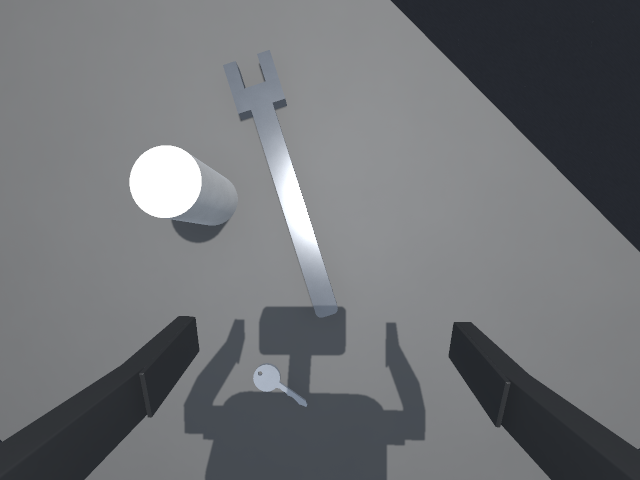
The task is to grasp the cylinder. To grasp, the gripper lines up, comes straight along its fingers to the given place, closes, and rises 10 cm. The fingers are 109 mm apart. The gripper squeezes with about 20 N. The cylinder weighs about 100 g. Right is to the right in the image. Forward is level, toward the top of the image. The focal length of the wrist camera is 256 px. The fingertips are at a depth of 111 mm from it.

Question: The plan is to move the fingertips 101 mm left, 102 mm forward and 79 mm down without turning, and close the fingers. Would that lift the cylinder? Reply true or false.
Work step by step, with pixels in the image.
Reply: Open fingertips: [118, 161] and [262, 162]
Their height above the table: 38 mm
Way in: clear.
The fingers overlap it by 33 mm from their tips.
Width at the pads: 44 mm
Once gripped, the pads press on it about 15° from head-on.
Weight: about 100 g
Center of mass: [192, 192]
The pads can hold that.
Answer: true

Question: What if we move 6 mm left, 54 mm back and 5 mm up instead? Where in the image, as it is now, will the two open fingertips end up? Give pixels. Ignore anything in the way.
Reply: [178, 469] and [443, 478]

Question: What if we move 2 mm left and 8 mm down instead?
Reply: [202, 328] and [438, 333]

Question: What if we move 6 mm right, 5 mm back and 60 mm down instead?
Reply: [250, 309] and [414, 313]
